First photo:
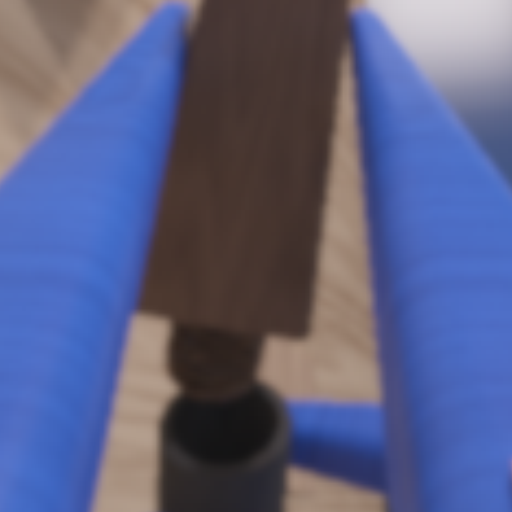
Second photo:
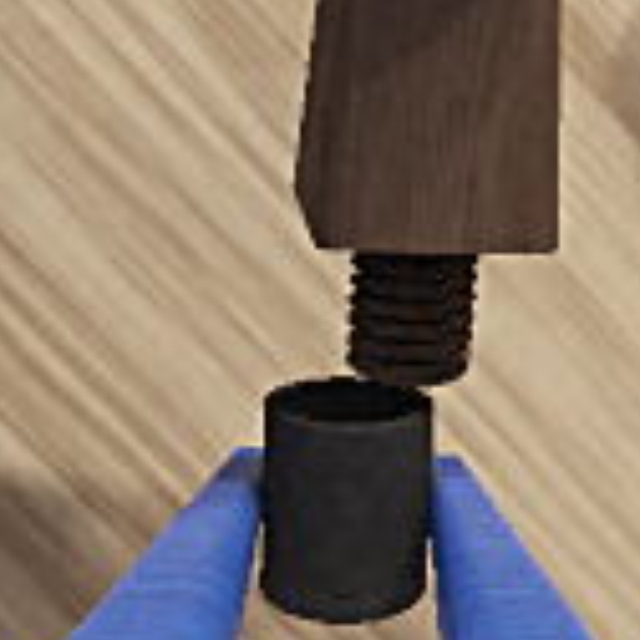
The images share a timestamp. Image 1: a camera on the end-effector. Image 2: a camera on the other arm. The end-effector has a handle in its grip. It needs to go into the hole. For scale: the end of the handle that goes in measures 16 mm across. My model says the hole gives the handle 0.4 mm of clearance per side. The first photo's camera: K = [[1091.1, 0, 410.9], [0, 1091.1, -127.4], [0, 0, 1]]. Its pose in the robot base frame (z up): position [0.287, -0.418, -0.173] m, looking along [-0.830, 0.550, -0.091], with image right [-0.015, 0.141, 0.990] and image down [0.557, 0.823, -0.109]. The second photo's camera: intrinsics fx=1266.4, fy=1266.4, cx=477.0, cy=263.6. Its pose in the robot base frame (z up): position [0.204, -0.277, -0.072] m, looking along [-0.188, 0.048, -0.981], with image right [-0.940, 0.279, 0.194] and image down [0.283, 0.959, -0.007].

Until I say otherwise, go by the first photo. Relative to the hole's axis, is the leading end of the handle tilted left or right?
left
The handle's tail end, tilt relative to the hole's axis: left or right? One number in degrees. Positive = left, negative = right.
-6
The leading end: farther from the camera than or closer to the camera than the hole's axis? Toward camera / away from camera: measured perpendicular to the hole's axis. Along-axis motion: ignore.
farther
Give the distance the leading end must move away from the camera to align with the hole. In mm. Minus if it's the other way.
-8
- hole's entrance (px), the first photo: x=225, y=422
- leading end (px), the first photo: x=212, y=366
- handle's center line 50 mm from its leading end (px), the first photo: x=261, y=94
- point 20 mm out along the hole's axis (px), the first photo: x=230, y=315
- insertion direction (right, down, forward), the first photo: [-0.09, 0.95, 0.29]
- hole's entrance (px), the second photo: x=350, y=401
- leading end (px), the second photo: x=407, y=364
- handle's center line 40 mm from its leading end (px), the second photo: x=431, y=44
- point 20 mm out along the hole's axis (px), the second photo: x=355, y=240
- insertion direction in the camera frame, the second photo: [-0.05, 0.98, 0.20]
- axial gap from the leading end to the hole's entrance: 4 mm
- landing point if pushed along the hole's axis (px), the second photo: x=406, y=391
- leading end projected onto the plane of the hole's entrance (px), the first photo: x=211, y=384
